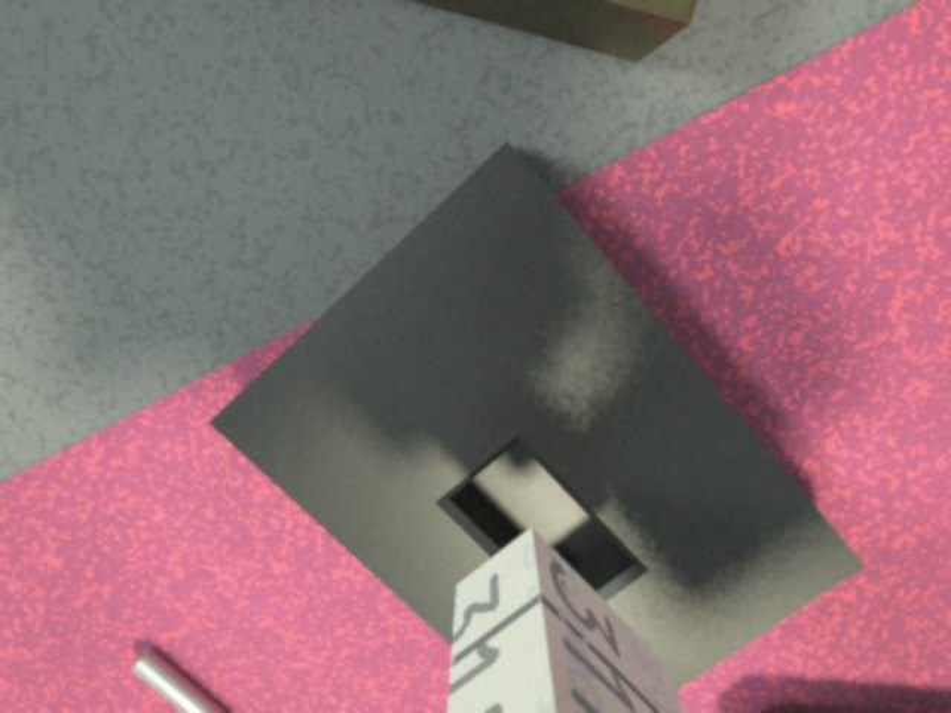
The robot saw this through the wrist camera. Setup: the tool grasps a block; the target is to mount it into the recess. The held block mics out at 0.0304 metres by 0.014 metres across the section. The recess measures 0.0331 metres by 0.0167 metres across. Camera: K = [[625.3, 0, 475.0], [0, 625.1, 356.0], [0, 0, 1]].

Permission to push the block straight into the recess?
Yes. It's lined up and straight, so guide it straight in.
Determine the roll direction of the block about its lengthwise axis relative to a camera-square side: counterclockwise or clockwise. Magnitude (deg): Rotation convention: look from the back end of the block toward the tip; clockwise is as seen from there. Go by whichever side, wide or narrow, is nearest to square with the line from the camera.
counterclockwise, 32°
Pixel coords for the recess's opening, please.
(543, 537)
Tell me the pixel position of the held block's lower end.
(563, 625)
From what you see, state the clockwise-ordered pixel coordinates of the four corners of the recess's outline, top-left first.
(447, 503), (518, 446), (636, 569), (566, 620)
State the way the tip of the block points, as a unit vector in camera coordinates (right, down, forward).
[0.02, -0.28, 0.96]
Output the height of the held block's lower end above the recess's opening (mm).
24 mm
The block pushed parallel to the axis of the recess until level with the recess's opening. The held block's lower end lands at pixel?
(547, 533)
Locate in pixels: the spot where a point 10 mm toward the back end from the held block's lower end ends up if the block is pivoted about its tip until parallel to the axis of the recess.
(572, 679)
